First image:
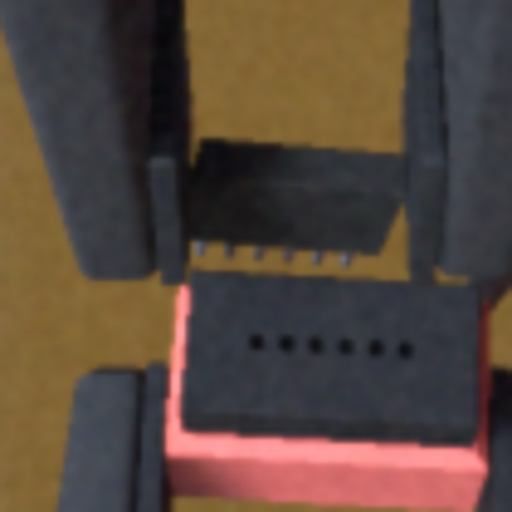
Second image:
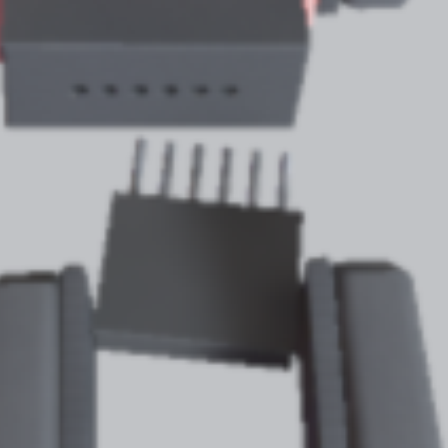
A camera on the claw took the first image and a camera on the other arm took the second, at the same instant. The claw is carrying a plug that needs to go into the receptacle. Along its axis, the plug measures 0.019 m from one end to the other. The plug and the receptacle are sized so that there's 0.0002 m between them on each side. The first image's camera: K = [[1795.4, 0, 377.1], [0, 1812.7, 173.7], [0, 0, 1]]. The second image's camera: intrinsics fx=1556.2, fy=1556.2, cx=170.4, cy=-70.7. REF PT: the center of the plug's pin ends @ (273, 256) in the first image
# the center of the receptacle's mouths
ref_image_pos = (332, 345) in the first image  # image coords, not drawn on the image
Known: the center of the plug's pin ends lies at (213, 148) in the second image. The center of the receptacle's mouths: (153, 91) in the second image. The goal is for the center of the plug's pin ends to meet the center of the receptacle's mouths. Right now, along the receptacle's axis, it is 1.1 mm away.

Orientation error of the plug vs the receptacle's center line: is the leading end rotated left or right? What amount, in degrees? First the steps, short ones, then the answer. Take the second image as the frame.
Leading end at (213, 148)
10 mm back along its center line: (202, 249)
If it were straight, that would be at (219, 250)
The difference has a component of 16.2 px left
At about 11.95 px/mm, that's 16.2 / 11.95 = 1.4 mm
Its back end leans asin(1.4 / 10) = 8° that way, so its leading end points right
Final answer: 8 degrees right
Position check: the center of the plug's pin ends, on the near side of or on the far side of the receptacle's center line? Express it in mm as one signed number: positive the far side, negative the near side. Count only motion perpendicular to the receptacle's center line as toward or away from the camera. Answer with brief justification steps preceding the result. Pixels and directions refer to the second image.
The second image: leading end at (213, 148), receptacle at (153, 91)
The first image: leading end at (273, 256), receptacle at (332, 345)
Let g be the gap along the axis, d the offset away from the second image's camera, and s the offset to the right in the second image
s ≈ 5.0 mm
In the second image it looks 5.1 mm out along the axis: 0.83 g + 0.56 d - 0.01 s = 5.1
In the first image it looks 7.2 mm out along the axis: 0.33 g + 0.94 d - 0.08 s = 7.2
Solving: g = 1.0 mm, d = 7.7 mm
Final answer: 7.7
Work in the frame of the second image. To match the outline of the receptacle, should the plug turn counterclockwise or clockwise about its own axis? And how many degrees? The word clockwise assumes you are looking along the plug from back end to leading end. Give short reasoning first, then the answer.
Across its leading end, its midline runs from (138, 140) to (289, 156)
Matched to the receptacle, that would run from (138, 139) to (289, 157)
So it's rolled about 2° counterclockwise
Final answer: 2 degrees clockwise
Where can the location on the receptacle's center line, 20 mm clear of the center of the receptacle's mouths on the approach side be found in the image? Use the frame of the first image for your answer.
(338, 256)
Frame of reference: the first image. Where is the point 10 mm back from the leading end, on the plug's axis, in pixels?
(288, 211)
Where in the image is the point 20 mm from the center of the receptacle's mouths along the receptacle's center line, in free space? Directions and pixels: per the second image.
(158, 310)
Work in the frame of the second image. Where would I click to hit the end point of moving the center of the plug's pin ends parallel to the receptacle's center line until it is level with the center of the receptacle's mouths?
(213, 137)
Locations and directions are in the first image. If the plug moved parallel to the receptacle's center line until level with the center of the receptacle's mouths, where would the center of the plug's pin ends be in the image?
(273, 261)
